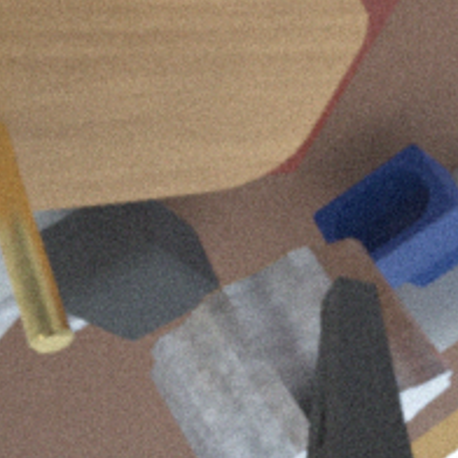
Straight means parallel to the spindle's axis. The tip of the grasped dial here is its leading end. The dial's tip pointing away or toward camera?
toward
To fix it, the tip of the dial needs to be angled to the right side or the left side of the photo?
It needs to be angled to the right side.
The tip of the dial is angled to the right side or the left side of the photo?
It is angled to the left side.
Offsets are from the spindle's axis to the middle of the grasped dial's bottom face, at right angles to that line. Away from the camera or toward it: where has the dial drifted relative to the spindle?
Away from it
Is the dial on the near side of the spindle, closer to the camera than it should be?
No
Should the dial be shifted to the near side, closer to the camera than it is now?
Yes
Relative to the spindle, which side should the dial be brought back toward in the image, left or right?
Left
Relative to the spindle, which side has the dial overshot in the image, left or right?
Right
